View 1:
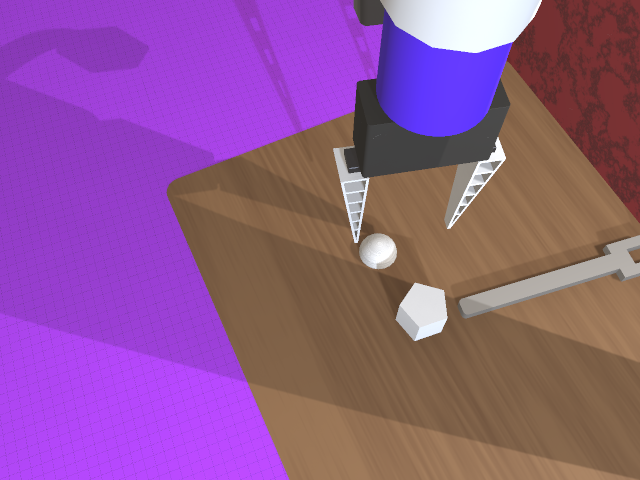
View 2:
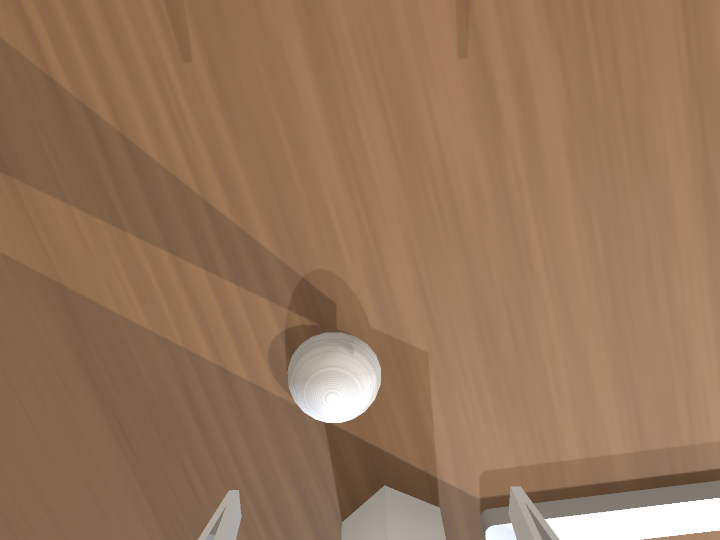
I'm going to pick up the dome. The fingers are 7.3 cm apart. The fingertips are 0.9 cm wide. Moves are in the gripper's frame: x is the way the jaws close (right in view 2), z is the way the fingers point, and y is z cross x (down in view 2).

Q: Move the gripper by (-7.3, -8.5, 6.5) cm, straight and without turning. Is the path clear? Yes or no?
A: No

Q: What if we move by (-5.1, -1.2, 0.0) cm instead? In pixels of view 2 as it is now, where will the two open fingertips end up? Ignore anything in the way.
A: (42, 467) and (317, 463)

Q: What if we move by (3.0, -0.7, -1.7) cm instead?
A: (349, 527) and (654, 523)

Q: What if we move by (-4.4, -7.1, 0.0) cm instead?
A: (27, 254) and (339, 250)

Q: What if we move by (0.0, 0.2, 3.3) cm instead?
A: (261, 438) and (482, 435)

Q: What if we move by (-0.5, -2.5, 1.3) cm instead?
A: (225, 395) and (485, 391)

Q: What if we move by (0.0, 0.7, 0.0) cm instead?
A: (242, 525) and (507, 521)
